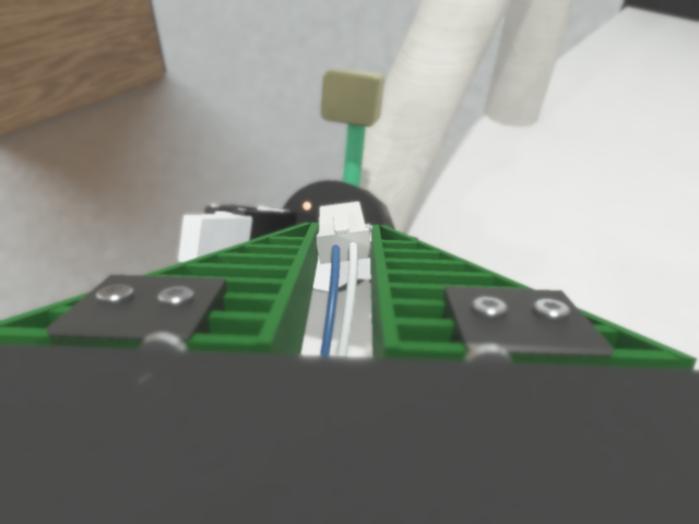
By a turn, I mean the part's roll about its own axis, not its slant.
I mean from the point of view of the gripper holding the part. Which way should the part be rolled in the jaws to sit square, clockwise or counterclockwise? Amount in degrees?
9 deg clockwise
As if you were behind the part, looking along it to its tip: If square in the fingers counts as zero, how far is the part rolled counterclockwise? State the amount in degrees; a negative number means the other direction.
9
